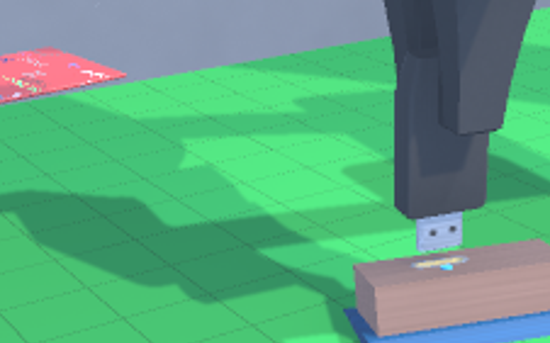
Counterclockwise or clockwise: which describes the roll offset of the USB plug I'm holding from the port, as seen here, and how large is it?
Counterclockwise, 11°.
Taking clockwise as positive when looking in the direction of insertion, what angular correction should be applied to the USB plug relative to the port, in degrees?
11°
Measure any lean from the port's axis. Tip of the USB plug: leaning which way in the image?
Left
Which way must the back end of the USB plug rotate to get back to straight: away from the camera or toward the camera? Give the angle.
Away from the camera, 10°
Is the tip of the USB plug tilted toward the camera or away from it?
away
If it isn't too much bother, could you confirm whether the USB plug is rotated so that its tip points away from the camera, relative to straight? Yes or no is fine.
Yes
